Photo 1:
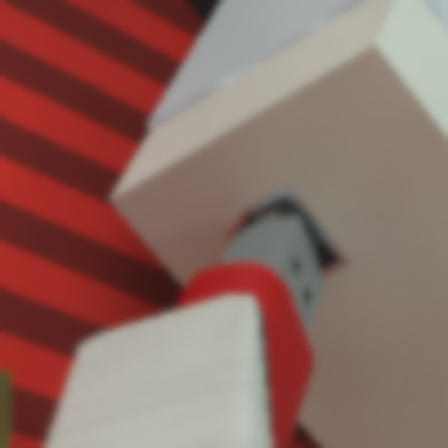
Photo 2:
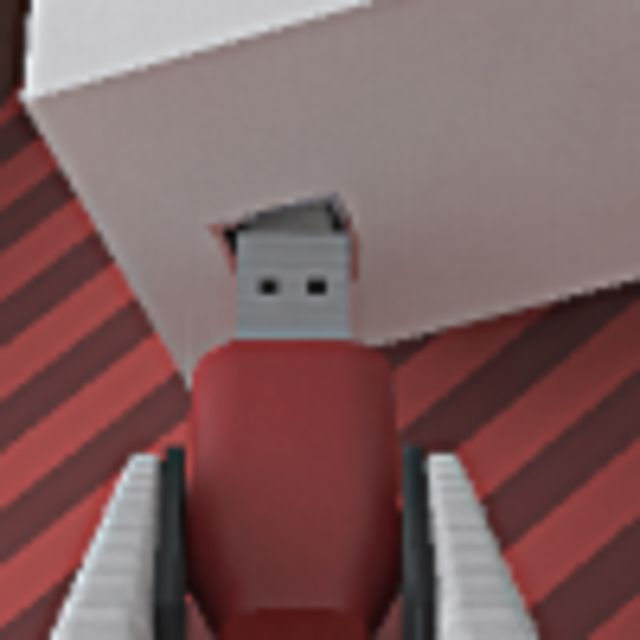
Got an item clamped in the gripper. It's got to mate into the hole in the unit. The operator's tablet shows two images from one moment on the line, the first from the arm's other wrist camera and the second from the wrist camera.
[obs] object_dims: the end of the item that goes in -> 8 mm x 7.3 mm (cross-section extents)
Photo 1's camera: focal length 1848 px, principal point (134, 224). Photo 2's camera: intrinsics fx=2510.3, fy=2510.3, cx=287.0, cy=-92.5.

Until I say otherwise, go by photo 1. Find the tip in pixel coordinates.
(277, 254)

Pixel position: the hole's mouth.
(282, 244)

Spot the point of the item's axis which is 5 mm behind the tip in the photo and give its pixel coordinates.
(266, 283)

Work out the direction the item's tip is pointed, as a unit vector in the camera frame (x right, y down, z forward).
[0.26, -0.52, 0.81]

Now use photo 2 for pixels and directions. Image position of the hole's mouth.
(293, 249)

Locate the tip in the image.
(292, 268)

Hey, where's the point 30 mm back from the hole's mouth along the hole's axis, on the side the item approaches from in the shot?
(304, 582)

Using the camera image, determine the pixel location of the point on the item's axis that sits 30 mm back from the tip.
(294, 589)

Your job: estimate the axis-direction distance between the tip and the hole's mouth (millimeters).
2 mm

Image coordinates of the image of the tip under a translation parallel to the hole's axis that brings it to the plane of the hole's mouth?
(292, 249)

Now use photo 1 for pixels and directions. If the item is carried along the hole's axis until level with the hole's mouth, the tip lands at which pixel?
(282, 243)

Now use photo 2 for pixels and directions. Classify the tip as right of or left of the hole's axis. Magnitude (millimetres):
0 mm

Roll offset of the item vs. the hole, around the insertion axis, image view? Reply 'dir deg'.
cw 20

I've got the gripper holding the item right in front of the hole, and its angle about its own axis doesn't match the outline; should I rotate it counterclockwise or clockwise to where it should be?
Rotate it 20° counterclockwise.

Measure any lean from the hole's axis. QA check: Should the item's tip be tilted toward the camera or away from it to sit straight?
The tip should be tilted 4° toward the camera.

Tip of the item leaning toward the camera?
No

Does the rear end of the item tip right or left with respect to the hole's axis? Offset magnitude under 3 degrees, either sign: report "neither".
neither
